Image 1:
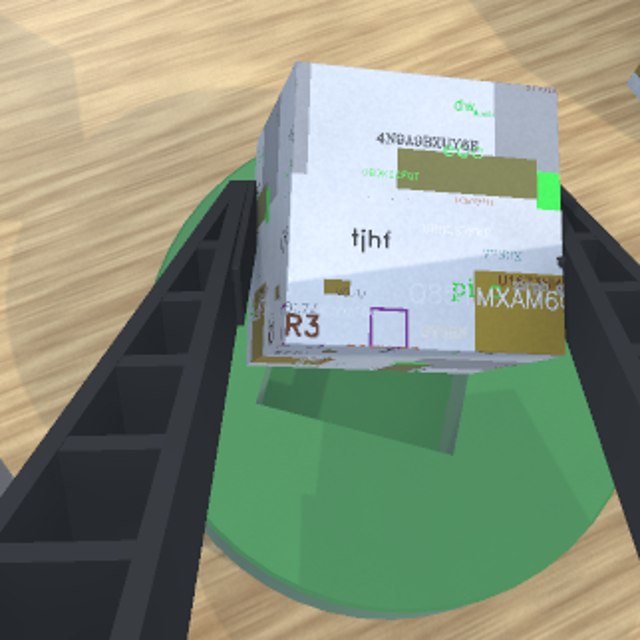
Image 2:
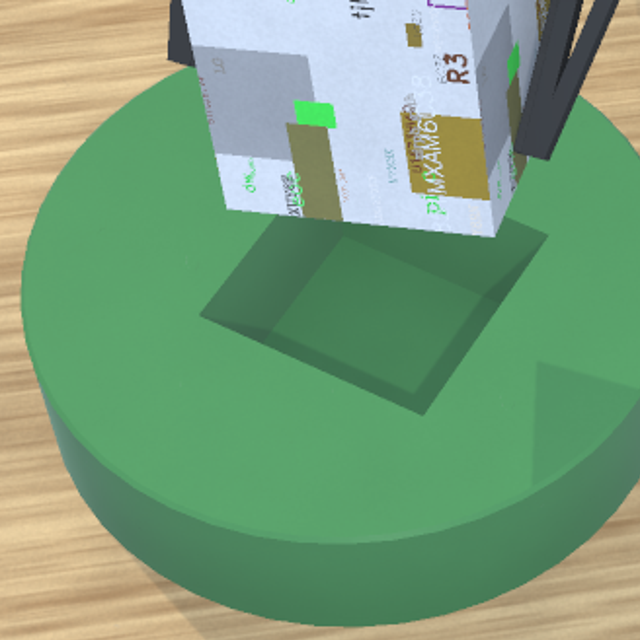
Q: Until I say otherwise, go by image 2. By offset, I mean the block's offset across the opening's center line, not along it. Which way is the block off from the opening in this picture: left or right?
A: right
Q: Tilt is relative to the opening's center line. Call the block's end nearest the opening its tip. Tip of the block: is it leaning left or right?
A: Right.
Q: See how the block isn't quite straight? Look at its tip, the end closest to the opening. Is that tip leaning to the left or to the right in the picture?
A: Right
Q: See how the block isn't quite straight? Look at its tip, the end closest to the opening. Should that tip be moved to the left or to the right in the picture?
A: Left
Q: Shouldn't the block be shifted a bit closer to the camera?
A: No
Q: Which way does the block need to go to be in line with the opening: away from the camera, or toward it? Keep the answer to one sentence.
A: It needs to go away from the camera.
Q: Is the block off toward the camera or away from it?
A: toward
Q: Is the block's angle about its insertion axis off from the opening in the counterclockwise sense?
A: Yes.
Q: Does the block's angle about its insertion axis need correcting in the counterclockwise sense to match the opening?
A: No.
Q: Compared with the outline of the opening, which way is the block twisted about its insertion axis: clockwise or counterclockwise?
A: It's twisted counterclockwise.
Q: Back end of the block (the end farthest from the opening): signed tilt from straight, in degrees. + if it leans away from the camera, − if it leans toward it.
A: 13°
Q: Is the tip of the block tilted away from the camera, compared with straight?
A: No
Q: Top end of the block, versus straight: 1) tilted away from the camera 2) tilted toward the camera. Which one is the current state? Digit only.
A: 1
